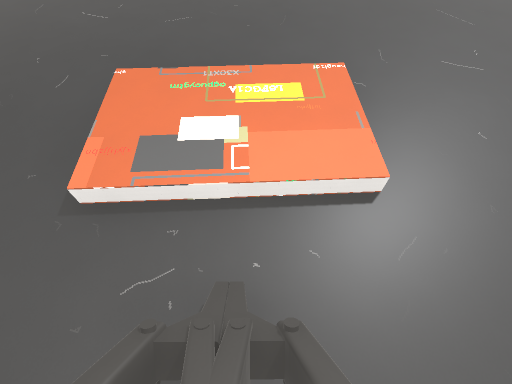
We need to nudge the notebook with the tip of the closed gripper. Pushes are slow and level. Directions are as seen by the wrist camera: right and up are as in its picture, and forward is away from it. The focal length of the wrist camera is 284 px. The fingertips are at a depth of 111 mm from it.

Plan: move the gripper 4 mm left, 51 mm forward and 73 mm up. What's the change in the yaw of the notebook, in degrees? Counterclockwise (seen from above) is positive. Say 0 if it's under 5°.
0
